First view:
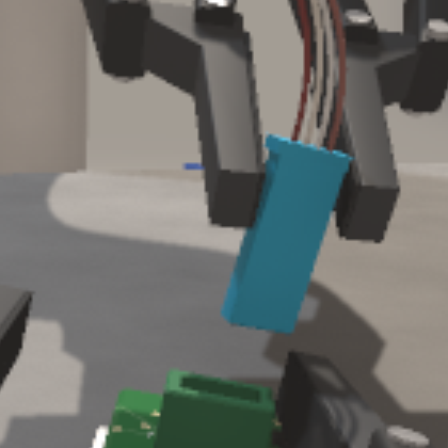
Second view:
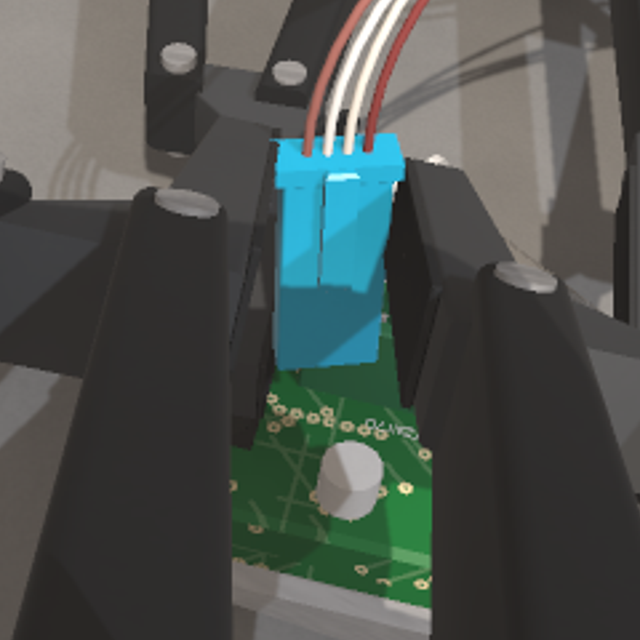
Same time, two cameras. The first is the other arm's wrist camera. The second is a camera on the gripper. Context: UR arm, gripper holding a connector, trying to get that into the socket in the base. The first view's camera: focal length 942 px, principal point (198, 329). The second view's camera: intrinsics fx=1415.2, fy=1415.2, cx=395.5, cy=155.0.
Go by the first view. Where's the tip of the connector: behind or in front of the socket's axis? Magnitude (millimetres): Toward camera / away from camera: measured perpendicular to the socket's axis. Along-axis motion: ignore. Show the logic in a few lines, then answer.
The first view: tip at (256, 324), socket at (221, 388)
The second view: tip at (324, 352), socket at (378, 305)
Let g be the gap along the axis, d the offset away from the first view's camera, and s the offset to the right in the first view
s ≈ 3.0 mm
In the first view it looks 10.7 mm out along the axis: 0.94 g + 0.35 d = 10.7
In the second view it looks -6.3 mm out along the axis: 0.72 g - 0.69 d + 0.08 s = -6.3
Solving: g = 5.7 mm, d = 15.4 mm
Answer: behind, 15.4 mm

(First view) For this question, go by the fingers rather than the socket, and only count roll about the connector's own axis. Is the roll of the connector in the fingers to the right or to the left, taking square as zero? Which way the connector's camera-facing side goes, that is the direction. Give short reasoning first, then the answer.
Across its tip, its midline runs from (223, 319) to (287, 330)
Square in the fingers, that would run from (221, 316) to (289, 333)
So it's rolled about 14° to the right
Answer: right

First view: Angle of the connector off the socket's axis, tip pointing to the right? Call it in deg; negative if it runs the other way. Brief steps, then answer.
Tip at (256, 324)
20 mm back along its center line: (294, 200)
If it were straight, that would be at (284, 198)
The difference has a component of 11.3 px to the right
At about 6.76 px/mm, that's 11.3 / 6.76 = 1.7 mm
Its rear end leans asin(1.7 / 20) = 5° that way, so its tip points to the left
Answer: -5

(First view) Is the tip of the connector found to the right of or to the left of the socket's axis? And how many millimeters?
right, 3.0 mm

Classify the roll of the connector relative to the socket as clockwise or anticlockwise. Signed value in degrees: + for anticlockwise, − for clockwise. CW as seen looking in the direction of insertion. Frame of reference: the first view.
20

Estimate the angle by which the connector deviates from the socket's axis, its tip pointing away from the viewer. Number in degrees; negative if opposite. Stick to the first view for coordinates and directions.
-1

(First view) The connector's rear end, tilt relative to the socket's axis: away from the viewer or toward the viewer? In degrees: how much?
away, 1 deg

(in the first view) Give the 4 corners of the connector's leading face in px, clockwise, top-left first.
(219, 314), (281, 325), (292, 335), (228, 324)

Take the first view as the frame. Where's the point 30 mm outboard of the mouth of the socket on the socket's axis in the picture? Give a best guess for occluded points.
(265, 179)

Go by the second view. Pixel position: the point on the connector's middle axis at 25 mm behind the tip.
(335, 178)

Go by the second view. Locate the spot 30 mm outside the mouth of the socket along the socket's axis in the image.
(421, 108)

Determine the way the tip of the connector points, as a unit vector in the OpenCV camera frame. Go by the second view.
[-0.07, 0.78, 0.62]

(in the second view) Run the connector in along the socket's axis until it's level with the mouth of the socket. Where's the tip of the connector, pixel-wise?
(318, 387)

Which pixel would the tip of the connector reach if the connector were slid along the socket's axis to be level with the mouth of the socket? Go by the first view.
(248, 359)
